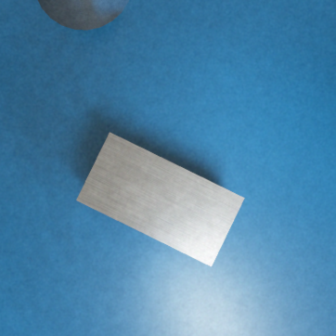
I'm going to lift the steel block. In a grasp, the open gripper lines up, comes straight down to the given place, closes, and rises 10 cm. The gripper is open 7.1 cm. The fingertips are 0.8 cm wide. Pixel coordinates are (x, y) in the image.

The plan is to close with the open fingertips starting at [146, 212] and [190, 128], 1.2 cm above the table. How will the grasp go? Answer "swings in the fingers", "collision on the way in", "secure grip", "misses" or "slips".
collision on the way in
